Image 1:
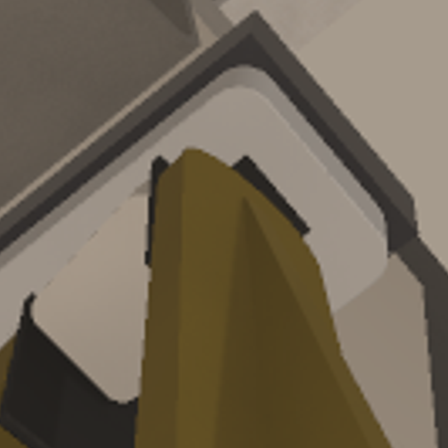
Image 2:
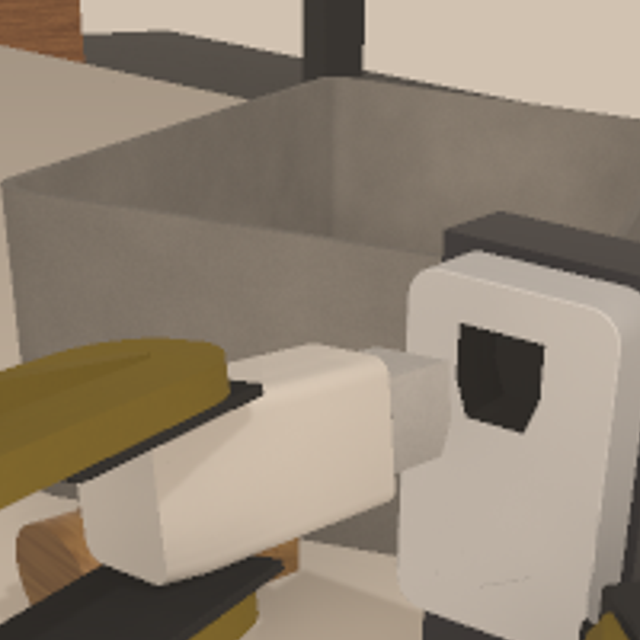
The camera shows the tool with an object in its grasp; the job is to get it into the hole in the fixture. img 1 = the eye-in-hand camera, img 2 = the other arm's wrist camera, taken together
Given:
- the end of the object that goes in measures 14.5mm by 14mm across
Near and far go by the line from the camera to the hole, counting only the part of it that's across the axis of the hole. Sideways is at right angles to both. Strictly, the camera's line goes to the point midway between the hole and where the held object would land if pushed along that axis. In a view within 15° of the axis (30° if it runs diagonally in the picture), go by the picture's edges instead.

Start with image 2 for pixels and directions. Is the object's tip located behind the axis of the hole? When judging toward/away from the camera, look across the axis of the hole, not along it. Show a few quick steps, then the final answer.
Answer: Image 2: tip at (415, 402), hole at (498, 380)
Image 1: tip at (207, 229), hole at (239, 223)
Let g be the gap along the axis, d the offset away from image 2's camera, and s the offset downward in image 2
s ≈ -3.2 mm
In image 2 it looks 11.9 mm out along the axis: 0.56 g + 0.83 d + 0.01 s = 11.9
In image 1 it looks -4.2 mm across the axis (right is positive): -1.0 d - 0.02 s = -4.2
Solving: g = 15.0 mm, d = 4.3 mm
Final answer: yes

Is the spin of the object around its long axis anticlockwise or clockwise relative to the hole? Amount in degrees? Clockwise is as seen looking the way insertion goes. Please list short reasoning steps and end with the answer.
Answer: Across its tip, its midline runs from (413, 353) to (417, 449)
Matched to the hole, that would run from (418, 354) to (412, 448)
So it's rolled about 8° anticlockwise
Final answer: anticlockwise, 8 degrees

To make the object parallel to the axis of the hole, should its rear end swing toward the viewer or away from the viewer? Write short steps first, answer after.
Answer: Tip at (415, 402)
30 mm back along its center line: (249, 453)
If it were straight, that would be at (284, 474)
The difference has a component of 22.0 px away from the viewer
At about 5.78 px/mm, that's 22.0 / 5.78 = 3.8 mm
Its rear end leans asin(3.8 / 30) = 7° that way, so its tip points toward the viewer
Final answer: toward
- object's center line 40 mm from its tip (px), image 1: (147, 283)
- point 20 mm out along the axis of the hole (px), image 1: (231, 270)
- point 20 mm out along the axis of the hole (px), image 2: (428, 420)
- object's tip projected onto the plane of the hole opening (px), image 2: (467, 373)
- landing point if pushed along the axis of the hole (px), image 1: (214, 196)
